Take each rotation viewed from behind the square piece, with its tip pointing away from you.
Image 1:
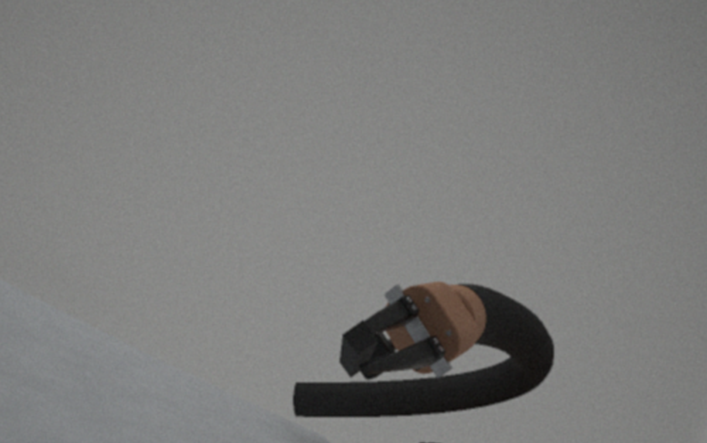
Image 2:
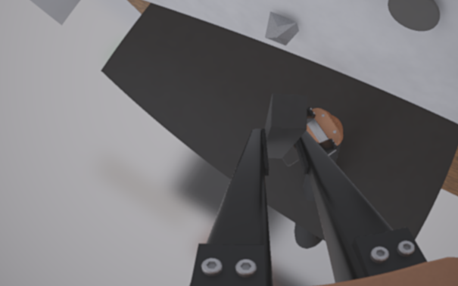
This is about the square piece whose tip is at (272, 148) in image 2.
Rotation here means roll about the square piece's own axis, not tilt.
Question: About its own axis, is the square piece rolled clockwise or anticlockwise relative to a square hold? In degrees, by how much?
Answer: clockwise, 4°
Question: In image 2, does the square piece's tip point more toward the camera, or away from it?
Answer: away
